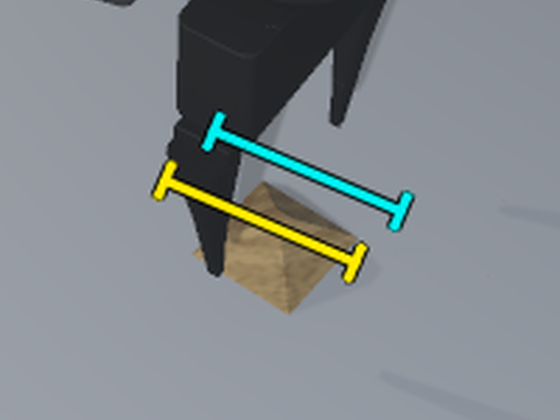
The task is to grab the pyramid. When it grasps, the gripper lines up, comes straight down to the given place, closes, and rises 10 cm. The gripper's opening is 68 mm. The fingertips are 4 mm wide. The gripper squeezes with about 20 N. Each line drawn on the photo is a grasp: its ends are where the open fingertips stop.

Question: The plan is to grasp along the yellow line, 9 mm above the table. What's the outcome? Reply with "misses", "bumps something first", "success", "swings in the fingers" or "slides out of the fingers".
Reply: slides out of the fingers
